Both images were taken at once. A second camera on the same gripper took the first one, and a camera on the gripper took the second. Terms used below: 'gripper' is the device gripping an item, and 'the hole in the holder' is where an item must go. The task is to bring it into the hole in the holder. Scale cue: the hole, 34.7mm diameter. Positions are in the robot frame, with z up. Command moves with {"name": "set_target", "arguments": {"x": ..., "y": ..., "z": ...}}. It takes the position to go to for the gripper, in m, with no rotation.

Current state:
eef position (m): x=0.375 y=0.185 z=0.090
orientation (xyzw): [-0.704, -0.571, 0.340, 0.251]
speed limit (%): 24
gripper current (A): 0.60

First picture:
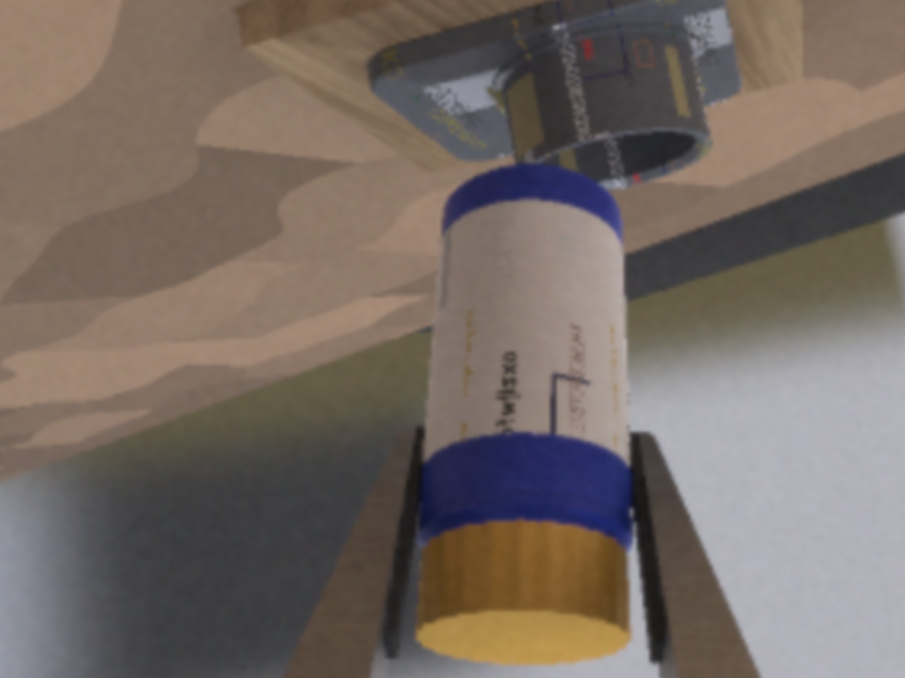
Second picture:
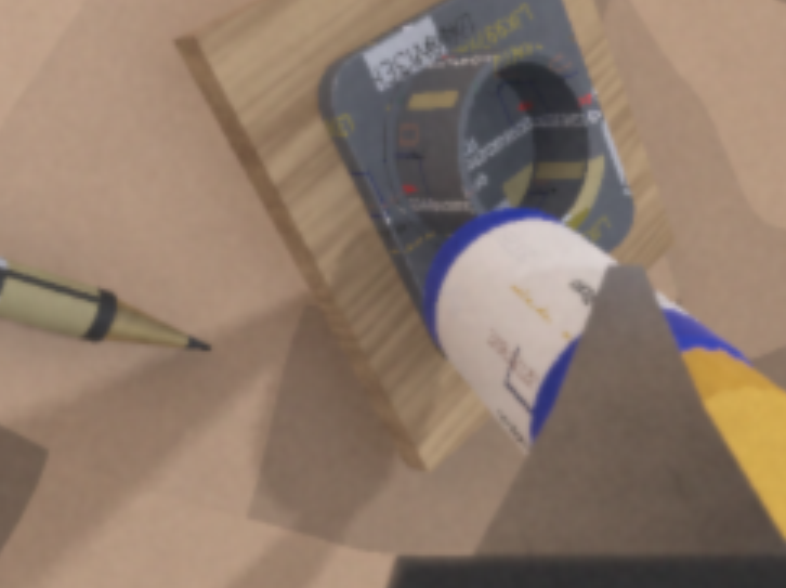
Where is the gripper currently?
x=0.375 y=0.185 z=0.090
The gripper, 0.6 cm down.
{"name": "set_target", "arguments": {"x": 0.375, "y": 0.185, "z": 0.084}}
